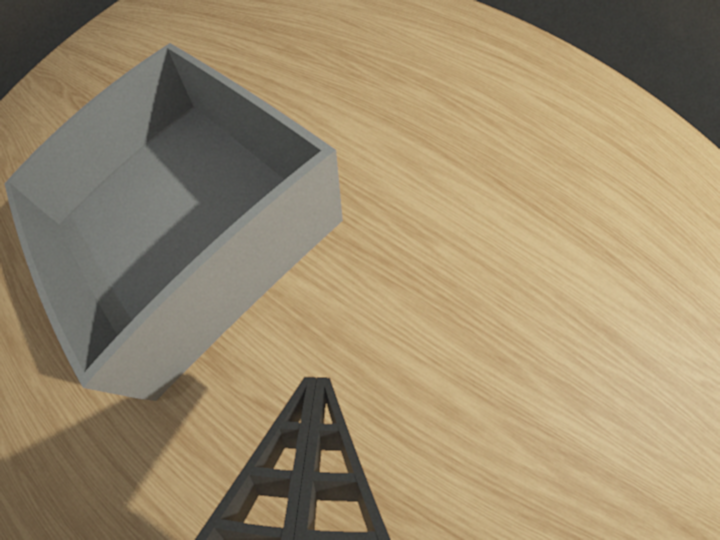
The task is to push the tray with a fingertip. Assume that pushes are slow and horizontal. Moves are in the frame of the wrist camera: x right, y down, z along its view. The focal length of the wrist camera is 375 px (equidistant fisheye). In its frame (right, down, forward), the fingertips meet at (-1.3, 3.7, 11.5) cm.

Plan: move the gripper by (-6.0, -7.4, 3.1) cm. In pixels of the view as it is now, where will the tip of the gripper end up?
(189, 184)

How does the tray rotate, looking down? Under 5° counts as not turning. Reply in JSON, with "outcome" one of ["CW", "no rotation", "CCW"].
{"outcome": "CCW"}
